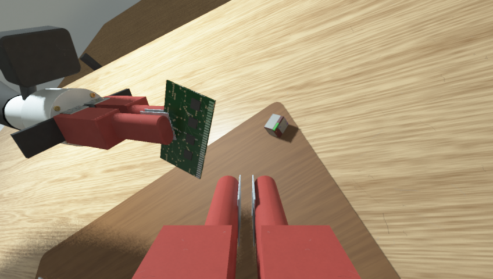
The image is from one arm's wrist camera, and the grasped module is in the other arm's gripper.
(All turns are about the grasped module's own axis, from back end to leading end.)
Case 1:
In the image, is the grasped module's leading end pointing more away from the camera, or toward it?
Toward
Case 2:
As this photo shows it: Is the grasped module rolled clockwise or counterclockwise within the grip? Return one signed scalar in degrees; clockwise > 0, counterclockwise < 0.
7
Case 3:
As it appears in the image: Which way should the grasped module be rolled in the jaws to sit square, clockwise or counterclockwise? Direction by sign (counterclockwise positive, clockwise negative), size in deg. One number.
7
